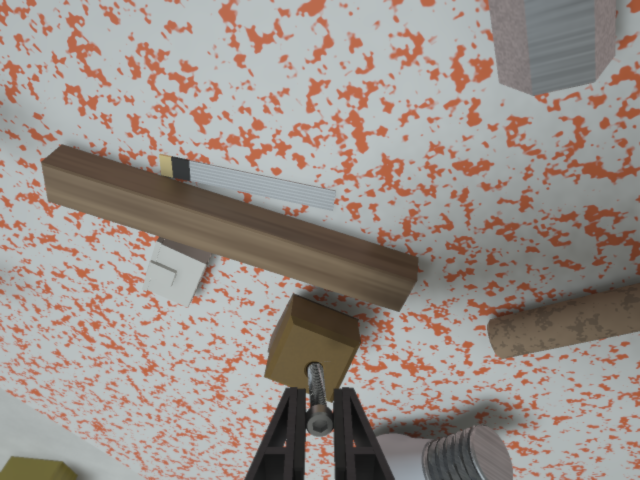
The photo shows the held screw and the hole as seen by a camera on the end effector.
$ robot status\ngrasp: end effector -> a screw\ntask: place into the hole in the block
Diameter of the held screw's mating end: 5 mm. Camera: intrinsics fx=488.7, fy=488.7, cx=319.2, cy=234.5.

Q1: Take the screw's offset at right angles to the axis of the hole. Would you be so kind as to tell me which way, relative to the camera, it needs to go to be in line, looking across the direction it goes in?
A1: Away from the camera
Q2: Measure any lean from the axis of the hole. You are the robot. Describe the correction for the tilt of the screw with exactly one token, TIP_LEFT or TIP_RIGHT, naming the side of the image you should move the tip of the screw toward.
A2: TIP_RIGHT
